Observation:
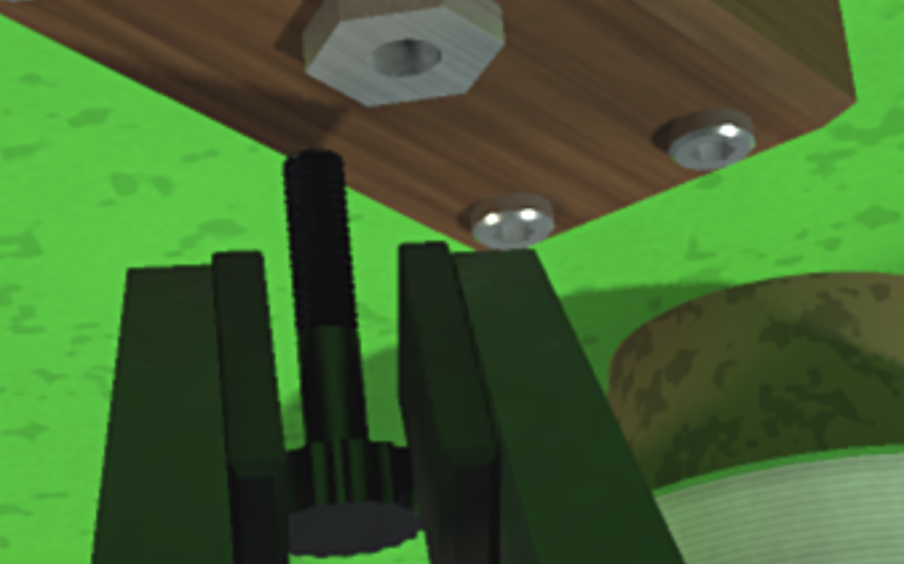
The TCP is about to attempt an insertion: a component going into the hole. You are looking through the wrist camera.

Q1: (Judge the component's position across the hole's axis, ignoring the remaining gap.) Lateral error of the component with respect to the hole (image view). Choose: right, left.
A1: Left
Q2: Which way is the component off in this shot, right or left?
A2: It's off to the left.
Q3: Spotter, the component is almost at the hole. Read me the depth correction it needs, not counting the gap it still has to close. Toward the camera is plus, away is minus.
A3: +6.8 mm
